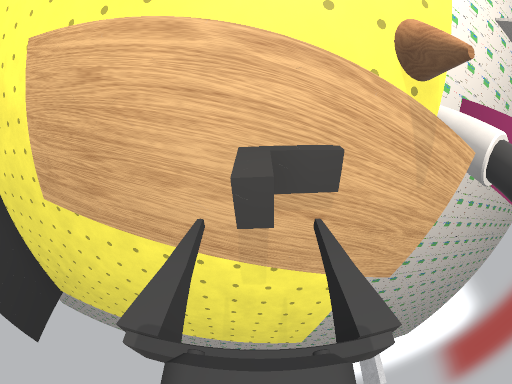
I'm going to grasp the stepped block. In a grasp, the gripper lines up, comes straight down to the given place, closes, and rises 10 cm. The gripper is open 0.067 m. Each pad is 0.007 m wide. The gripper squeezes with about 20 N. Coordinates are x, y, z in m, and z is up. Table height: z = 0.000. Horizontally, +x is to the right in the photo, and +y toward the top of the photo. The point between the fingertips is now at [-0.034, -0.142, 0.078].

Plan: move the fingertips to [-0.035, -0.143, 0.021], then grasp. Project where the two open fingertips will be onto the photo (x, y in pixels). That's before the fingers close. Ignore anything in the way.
[217, 179] and [297, 179]

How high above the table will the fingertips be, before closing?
0.021 m

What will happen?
It's held firmly, and lifts cleanly.

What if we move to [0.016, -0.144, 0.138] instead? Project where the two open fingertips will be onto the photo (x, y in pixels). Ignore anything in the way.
[298, 320] and [423, 295]

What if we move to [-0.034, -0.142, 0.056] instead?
[210, 202] and [307, 202]

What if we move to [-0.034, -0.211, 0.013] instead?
[226, 233] and [290, 233]

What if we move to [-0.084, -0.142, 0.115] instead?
[109, 259] and [223, 273]
